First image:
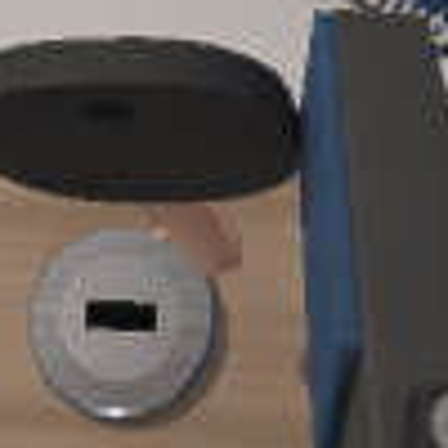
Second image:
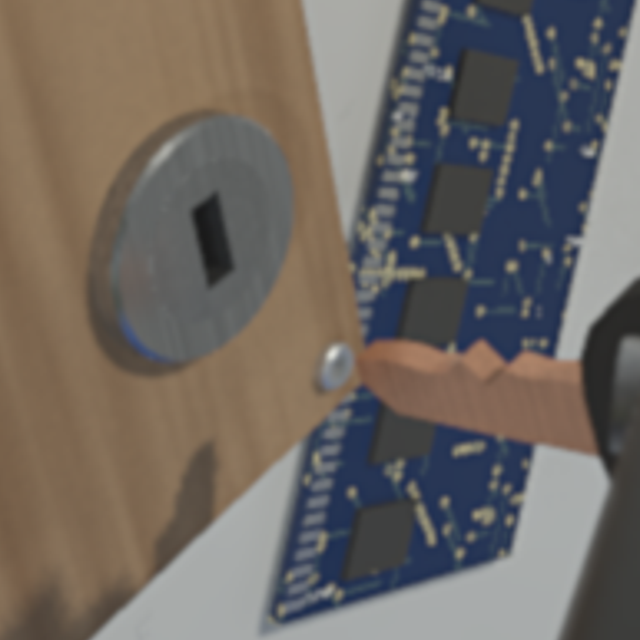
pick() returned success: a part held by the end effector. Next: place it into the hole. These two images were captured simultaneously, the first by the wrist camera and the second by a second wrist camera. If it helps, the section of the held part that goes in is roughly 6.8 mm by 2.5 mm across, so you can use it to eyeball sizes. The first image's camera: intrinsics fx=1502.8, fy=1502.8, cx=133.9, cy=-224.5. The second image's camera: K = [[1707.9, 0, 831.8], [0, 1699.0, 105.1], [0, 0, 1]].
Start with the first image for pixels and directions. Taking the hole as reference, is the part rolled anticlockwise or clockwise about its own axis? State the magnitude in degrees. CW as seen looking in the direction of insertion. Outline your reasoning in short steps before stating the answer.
Across its tip, its midline runs from (202, 261) to (222, 261)
Matched to the hole, that would run from (202, 261) to (222, 261)
So it's rolled about 0°
Final answer: 0°

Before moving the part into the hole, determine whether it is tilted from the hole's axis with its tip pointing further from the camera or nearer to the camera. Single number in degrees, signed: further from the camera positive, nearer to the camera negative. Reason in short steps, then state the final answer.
Tip at (212, 261)
30 mm back along its center line: (145, 149)
If it were straight, that would be at (202, 129)
The difference has a component of 9.2 px nearer to the camera
At about 11.56 px/mm, that's 9.2 / 11.56 = 0.8 mm
Its back end leans asin(0.8 / 30) = 2° that way, so its tip points further from the camera
Final answer: +2

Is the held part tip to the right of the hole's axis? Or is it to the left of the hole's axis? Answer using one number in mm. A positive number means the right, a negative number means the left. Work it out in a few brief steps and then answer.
Tip at (212, 261), hole at (120, 315)
Gap along the axis ≈ 11.1 mm
Pushed straight in, it lands at (215, 300)
Its miss has a component of 95.7 px to the right
Scale that way ≈ 9.75 px/mm
Offset = 95.7 / 9.75 = 9.8 mm
Final answer: +9.8

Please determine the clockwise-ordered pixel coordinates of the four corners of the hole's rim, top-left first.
(86, 299), (157, 302), (155, 332), (83, 329)

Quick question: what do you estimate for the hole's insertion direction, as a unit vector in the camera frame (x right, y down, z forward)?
[0.07, 0.61, 0.79]

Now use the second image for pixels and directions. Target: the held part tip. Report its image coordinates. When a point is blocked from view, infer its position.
(367, 361)

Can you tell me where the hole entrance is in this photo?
(212, 240)

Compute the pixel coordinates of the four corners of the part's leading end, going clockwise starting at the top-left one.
(353, 359), (375, 341), (381, 363), (360, 381)

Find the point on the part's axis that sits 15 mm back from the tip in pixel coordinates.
(523, 393)

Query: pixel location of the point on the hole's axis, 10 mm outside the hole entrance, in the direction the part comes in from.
(320, 270)

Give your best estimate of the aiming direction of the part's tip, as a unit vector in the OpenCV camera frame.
[-0.88, -0.09, 0.46]

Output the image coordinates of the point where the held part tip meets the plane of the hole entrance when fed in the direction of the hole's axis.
(252, 326)

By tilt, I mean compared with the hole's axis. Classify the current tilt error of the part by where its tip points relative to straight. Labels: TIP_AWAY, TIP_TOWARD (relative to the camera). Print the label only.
TIP_AWAY

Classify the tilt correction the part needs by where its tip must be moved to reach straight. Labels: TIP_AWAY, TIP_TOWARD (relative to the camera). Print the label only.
TIP_TOWARD
